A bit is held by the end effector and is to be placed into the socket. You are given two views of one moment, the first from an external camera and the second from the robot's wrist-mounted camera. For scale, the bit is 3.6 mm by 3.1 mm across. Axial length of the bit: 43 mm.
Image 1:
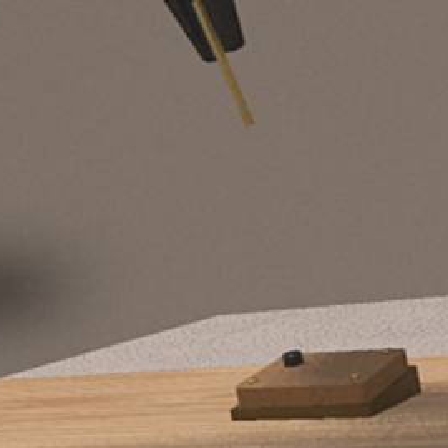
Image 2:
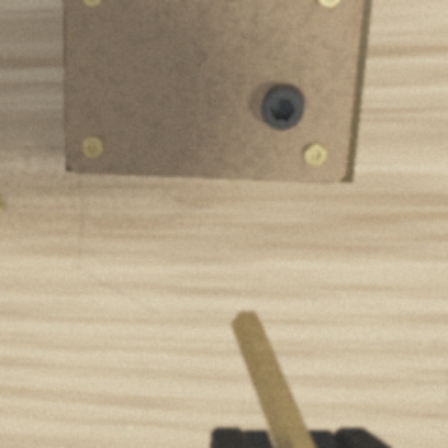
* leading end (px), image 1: [250, 125]
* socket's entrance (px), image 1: [291, 352]
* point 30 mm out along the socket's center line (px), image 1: [273, 272]
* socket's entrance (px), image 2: [282, 109]
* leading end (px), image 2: [245, 323]
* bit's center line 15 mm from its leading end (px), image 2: [269, 382]
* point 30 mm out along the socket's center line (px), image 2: [273, 155]
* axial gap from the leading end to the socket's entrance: 80.3 mm
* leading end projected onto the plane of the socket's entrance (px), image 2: [280, 142]
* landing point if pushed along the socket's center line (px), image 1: [298, 348]
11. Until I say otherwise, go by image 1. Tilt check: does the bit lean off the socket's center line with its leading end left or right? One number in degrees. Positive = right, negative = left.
11
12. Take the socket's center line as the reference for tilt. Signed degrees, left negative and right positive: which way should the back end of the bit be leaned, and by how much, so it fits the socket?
+11°
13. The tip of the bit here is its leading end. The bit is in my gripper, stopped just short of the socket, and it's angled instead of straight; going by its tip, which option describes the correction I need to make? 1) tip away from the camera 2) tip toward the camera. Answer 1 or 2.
1
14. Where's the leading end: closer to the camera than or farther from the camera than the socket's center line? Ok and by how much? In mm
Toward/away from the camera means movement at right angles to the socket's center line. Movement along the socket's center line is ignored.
4.8 mm farther
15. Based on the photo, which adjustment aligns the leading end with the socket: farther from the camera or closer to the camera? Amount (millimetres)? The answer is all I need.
4.8 mm closer
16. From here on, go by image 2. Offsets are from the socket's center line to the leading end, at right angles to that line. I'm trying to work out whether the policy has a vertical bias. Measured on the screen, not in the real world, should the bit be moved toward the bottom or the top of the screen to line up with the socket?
Top
